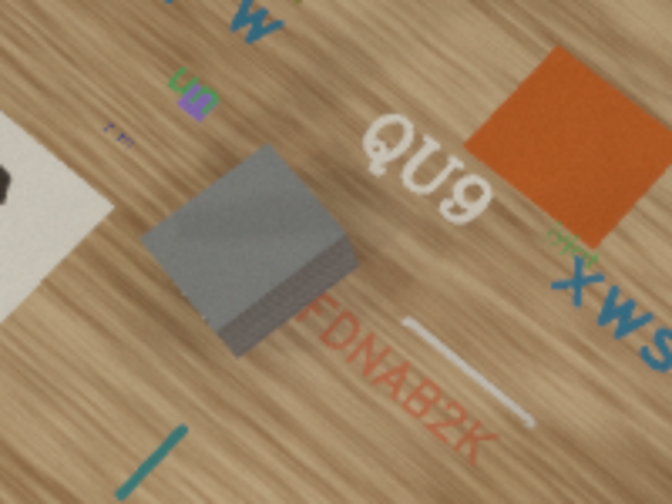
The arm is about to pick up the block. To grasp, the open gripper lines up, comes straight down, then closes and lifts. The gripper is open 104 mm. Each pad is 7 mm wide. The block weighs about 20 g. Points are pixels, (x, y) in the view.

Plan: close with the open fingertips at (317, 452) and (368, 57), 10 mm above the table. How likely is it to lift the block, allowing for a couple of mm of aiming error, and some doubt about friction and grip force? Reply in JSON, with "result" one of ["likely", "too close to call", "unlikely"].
{"result": "unlikely"}
